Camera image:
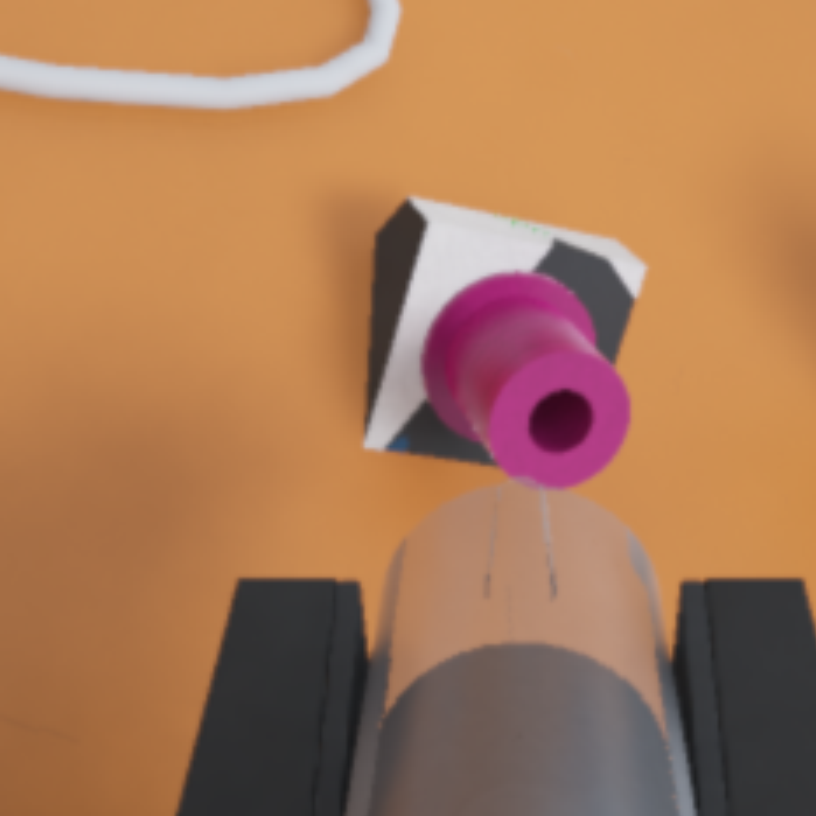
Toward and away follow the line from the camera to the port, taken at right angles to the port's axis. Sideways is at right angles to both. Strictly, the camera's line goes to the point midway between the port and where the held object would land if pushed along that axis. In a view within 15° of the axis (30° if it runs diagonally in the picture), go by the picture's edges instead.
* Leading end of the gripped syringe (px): (520, 500)
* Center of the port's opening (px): (560, 421)
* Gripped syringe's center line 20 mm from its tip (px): (520, 646)
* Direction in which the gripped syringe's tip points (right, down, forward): [0.00, -0.26, 0.97]
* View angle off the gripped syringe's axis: 27 degrees
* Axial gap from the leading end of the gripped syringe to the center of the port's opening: 12.5 mm
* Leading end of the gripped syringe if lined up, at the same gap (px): (614, 487)
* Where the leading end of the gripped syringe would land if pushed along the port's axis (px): (474, 432)
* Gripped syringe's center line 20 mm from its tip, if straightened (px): (615, 639)

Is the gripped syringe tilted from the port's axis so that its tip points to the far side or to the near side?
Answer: Far side

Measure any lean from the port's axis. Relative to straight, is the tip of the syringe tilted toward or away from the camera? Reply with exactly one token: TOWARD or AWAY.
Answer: AWAY

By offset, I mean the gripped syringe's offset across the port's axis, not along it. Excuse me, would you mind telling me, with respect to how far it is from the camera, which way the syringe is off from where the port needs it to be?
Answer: Too near the camera

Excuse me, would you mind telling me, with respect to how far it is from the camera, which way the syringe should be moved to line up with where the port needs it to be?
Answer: Farther from the camera

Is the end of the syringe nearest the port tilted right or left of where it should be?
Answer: right

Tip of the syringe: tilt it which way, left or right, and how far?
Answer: 15° to the left
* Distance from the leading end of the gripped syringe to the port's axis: 7.7 mm
